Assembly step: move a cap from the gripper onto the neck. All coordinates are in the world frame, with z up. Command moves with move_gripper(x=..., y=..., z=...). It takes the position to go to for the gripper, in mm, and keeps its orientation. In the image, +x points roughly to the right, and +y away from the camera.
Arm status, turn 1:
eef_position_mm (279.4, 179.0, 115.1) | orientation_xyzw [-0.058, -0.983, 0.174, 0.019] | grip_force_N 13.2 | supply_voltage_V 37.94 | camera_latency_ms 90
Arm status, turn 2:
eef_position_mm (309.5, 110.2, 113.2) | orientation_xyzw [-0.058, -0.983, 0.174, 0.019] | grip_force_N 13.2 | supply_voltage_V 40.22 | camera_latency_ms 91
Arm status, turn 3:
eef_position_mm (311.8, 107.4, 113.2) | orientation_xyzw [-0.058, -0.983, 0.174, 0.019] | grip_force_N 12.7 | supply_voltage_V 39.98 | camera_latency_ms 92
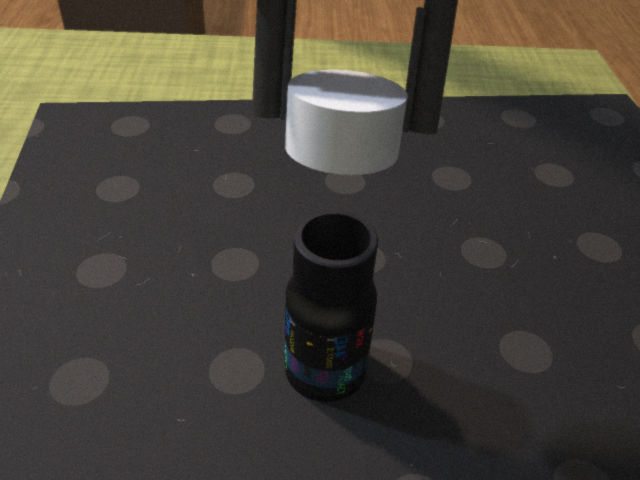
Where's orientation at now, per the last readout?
[-0.058, -0.983, 0.174, 0.019]
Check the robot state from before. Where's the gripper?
(311.8, 107.4, 113.2)
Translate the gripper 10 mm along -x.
move_gripper(x=301.8, y=107.4, z=113.2)
